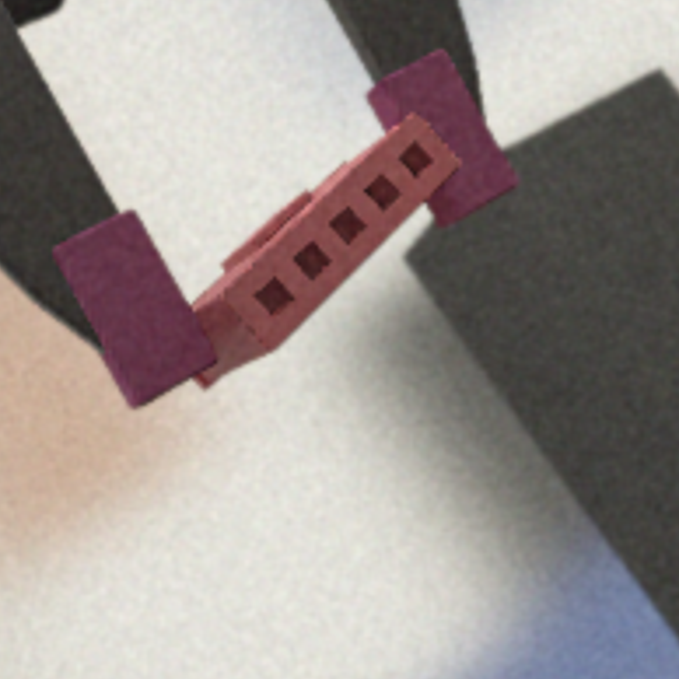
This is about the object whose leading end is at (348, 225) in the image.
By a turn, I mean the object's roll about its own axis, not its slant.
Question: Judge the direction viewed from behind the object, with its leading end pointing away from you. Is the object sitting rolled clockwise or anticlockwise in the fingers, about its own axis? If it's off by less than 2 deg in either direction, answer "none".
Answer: Clockwise
